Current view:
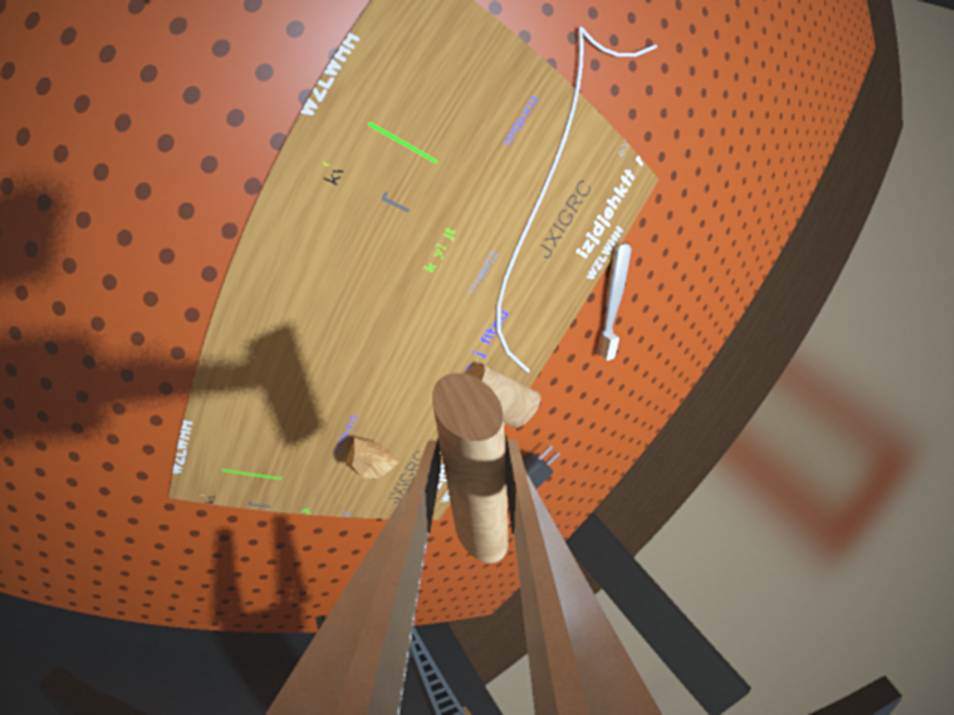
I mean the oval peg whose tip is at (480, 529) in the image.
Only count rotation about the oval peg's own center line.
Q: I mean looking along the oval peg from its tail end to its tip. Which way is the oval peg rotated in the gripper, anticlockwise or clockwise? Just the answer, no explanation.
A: Anticlockwise
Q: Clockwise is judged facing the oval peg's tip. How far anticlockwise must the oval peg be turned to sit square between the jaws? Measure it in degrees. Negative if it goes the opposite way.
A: 21
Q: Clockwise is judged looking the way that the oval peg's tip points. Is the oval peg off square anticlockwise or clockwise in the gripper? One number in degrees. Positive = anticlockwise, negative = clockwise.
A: 21
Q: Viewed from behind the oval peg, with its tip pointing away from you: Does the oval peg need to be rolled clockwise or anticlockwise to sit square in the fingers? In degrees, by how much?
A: Clockwise, 21°
